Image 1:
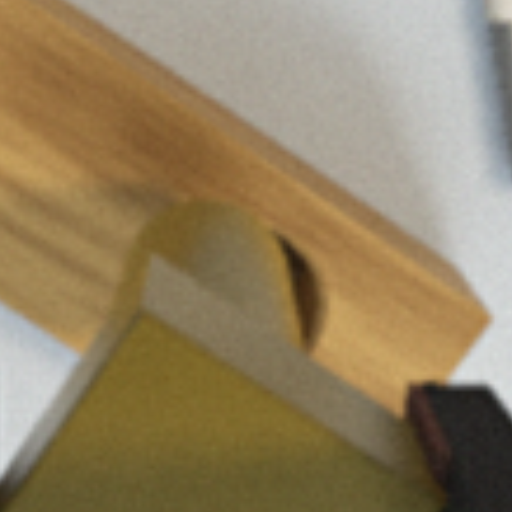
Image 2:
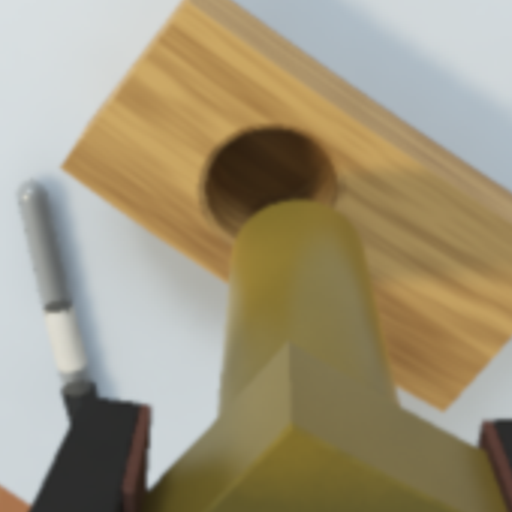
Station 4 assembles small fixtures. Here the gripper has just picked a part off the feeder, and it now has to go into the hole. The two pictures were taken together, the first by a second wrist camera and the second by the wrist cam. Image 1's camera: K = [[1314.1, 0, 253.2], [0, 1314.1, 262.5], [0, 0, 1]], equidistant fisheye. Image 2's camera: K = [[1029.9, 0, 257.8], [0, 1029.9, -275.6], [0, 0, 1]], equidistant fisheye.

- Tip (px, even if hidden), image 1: [205, 277]
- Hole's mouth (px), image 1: [238, 305]
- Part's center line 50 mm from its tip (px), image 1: [201, 373]
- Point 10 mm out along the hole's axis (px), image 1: [239, 320]
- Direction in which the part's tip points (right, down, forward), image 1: [-0.02, -0.24, 0.97]
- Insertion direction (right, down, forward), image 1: [-0.02, -0.24, 0.97]
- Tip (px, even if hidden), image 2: [297, 256]
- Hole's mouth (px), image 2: [271, 191]
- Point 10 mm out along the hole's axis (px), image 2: [271, 207]
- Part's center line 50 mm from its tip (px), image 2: [305, 374]
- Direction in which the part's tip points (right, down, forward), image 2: [0.01, 0.10, 0.99]
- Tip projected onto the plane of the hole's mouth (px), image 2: [296, 229]
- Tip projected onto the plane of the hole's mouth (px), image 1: [206, 256]
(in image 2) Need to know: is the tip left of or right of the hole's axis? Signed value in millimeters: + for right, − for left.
4.9
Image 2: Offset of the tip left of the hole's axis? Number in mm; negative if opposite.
-4.9
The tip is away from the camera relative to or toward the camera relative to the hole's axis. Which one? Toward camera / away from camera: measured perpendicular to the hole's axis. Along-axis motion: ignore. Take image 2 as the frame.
Away
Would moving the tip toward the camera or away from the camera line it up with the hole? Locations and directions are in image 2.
Toward
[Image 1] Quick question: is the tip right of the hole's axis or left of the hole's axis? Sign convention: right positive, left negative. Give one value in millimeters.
-5.6
